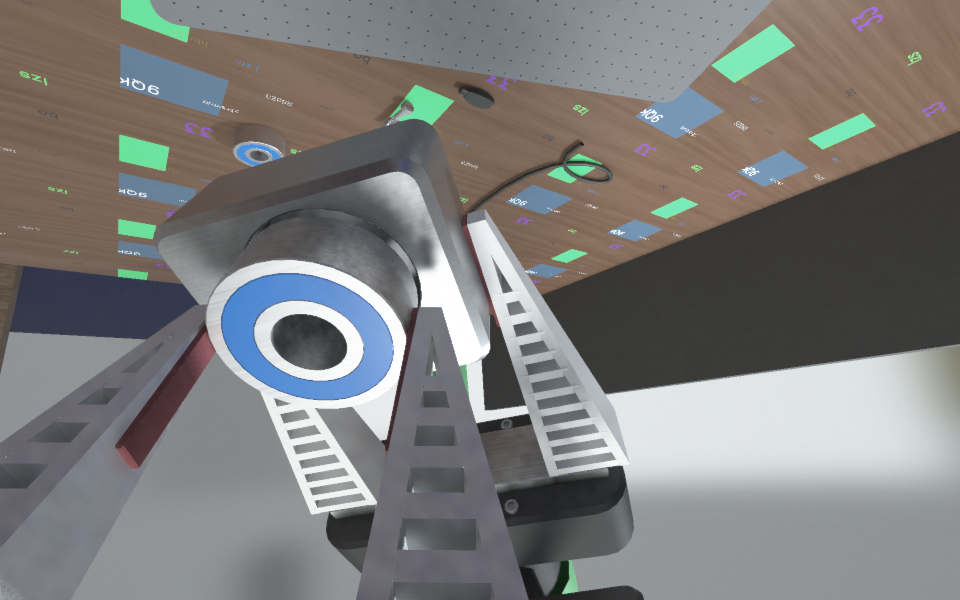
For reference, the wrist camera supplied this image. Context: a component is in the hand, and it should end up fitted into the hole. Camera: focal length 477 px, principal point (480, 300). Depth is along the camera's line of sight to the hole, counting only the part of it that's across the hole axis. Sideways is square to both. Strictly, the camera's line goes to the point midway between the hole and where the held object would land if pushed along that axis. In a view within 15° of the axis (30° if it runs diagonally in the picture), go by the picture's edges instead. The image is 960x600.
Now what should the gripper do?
It's lined up and straight, so slide it straight in.
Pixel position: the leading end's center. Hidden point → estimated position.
(330, 295)
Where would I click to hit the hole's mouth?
(332, 290)
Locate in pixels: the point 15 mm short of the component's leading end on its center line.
(310, 341)
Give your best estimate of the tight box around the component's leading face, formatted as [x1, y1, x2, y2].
[239, 216, 417, 358]
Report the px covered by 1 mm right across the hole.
4.7
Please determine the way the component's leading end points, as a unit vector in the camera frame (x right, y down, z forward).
[0.01, -0.60, 0.80]
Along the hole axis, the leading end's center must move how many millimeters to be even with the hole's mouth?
1.9 mm
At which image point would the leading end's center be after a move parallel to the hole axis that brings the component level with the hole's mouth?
(332, 290)
